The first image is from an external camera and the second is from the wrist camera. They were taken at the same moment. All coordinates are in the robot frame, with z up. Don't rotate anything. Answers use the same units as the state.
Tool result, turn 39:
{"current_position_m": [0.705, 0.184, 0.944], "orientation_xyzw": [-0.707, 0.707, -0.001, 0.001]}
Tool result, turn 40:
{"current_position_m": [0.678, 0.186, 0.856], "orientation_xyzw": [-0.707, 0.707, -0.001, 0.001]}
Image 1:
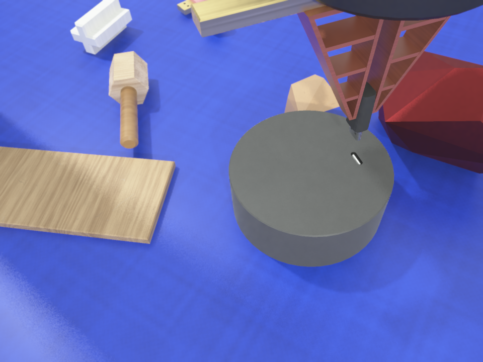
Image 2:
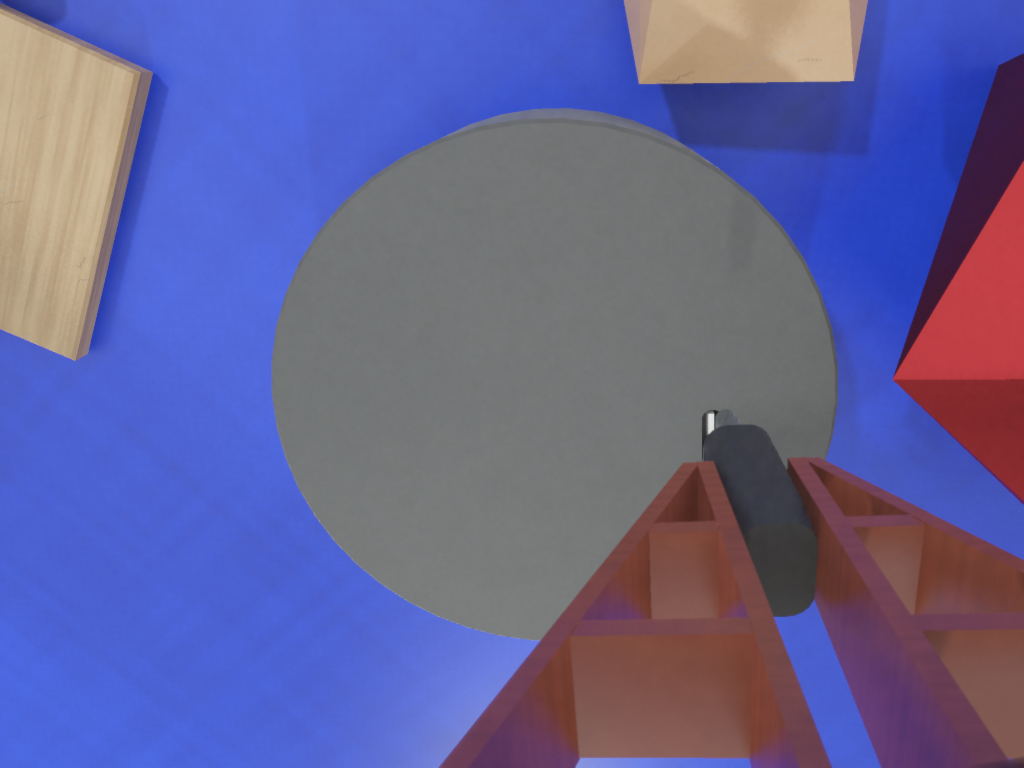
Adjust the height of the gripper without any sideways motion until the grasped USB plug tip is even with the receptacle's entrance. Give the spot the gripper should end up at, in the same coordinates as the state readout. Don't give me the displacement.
[0.678, 0.186, 0.845]
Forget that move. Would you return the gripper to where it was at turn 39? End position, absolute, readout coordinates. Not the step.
[0.705, 0.184, 0.944]
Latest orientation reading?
[-0.707, 0.707, -0.001, 0.001]
